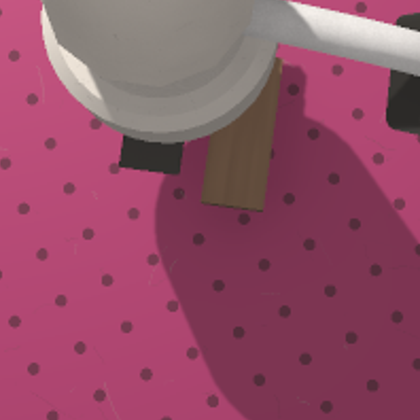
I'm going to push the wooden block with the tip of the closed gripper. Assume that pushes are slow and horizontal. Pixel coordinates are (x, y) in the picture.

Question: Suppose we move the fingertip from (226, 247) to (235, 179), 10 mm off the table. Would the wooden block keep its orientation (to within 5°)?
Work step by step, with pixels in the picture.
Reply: In the picture, it goes mostly up.
The center of mass is at (242, 131).
The push's line passes through the center of mass.
Pushing up, through the center of mass, slides it with almost no turn.
Answer: Yes.
